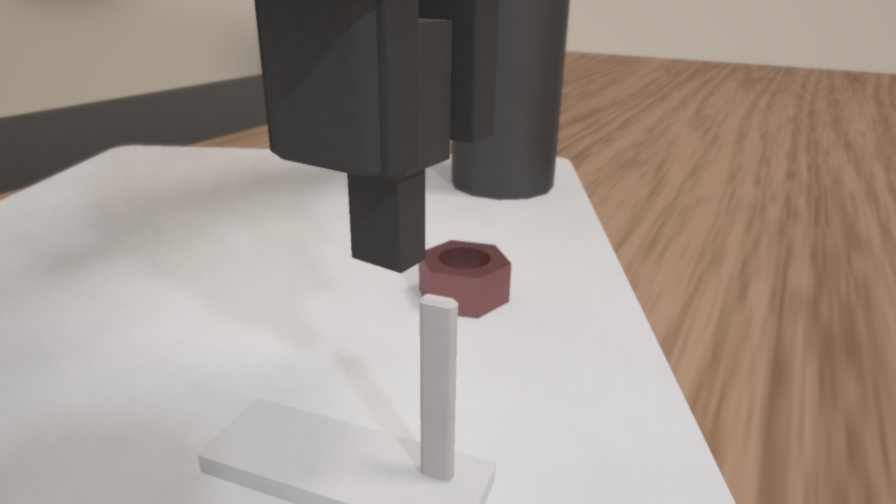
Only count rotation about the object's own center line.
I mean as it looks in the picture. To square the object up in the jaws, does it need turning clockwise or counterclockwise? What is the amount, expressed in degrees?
2 degrees counterclockwise
